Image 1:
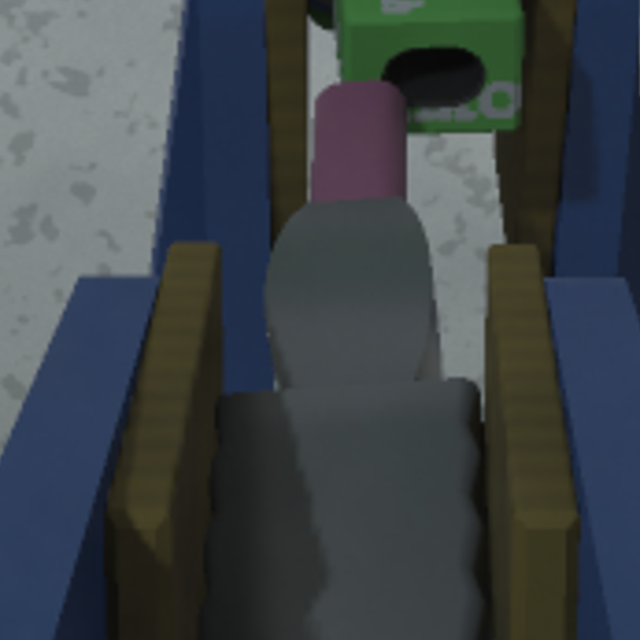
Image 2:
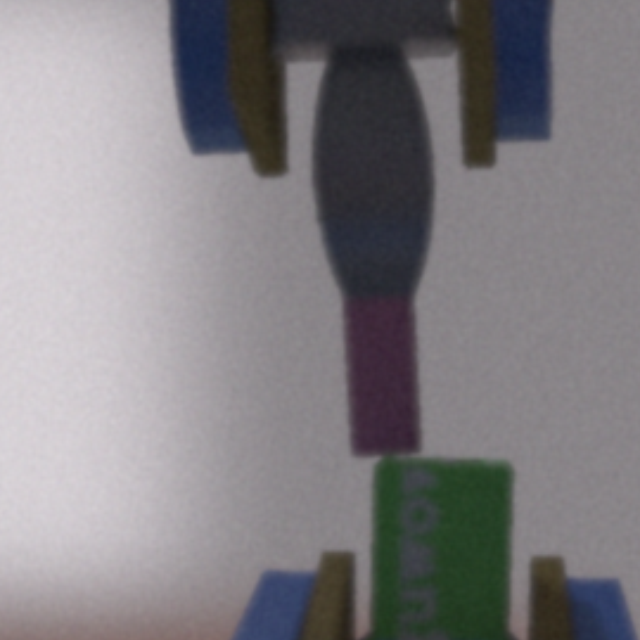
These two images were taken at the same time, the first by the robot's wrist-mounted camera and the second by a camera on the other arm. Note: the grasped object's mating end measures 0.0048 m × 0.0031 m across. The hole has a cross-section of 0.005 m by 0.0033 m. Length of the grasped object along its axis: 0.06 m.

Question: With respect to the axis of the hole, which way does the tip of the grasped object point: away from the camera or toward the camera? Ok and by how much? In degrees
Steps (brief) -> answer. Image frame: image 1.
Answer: If it were straight, the grasped object would be seen about 33° from end-on
It's seen about 36° from end-on
Its tail end leans 36 - 33 = 3° away from the camera, so its tip points toward the camera
=> Toward, 3°
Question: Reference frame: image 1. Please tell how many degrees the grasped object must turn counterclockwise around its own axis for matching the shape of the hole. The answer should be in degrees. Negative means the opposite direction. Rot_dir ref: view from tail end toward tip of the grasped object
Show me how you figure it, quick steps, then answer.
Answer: Across its tip, its midline runs from [314, 107] to [405, 100]
Matched to the hole, that would run from [314, 103] to [405, 104]
So it's rolled about 6° counterclockwise
=> -6
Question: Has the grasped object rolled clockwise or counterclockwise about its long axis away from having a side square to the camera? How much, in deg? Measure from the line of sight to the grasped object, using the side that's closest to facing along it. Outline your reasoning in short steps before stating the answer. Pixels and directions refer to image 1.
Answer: Across its tip, its midline runs from [314, 107] to [405, 100]
Square to the camera, that would run from [314, 103] to [405, 105]
So it's rolled about 7° counterclockwise
=> Counterclockwise, 7°
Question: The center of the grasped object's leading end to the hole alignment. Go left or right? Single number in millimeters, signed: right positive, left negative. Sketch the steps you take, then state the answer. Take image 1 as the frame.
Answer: Tip at [360, 104], hole at [433, 77]
Gap along the axis ≈ 0.3 mm
Pushed straight in, it lands at [359, 100]
Its miss has a component of 76.5 px left
Scale that way ≈ 19.37 px/mm
Offset = 76.5 / 19.37 = 3.9 mm
=> 3.9
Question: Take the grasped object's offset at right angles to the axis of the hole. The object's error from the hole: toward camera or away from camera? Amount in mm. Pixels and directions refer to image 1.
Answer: Away from camera, 0.8 mm.
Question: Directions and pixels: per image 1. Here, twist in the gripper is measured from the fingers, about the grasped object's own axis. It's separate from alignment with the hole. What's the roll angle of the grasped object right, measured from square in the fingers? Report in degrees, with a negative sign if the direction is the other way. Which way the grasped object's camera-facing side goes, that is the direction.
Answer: -6
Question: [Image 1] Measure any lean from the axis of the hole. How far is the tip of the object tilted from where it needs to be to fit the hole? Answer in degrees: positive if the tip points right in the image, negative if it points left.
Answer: +4°
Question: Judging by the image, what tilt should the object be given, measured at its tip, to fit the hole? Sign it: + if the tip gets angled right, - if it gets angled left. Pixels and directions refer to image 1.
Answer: -4°
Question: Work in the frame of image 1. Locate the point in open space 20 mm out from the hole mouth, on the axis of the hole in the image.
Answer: [469, 313]
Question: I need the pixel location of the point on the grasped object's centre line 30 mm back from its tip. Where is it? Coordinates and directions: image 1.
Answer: [351, 514]
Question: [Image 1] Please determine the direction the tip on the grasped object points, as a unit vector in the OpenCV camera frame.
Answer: [-0.02, -0.63, 0.78]
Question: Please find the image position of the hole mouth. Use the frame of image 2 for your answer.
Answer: [444, 460]
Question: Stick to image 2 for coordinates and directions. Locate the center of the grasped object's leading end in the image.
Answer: [386, 454]
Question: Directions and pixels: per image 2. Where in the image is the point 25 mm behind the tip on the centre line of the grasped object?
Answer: [365, 68]
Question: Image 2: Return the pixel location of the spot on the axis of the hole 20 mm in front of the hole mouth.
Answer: [451, 158]
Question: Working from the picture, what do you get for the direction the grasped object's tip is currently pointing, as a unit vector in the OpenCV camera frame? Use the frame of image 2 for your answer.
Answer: [0.04, 0.99, 0.14]
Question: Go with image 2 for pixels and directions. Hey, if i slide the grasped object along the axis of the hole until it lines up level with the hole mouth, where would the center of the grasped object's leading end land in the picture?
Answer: [386, 459]
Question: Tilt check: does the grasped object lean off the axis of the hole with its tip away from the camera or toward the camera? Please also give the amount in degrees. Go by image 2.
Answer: Away, 3°
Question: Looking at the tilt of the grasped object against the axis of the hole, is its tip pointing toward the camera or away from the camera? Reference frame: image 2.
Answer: Away
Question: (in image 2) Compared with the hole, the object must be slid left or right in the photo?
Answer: Right
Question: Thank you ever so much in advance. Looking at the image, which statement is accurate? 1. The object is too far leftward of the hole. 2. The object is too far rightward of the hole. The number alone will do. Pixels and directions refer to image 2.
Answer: 1
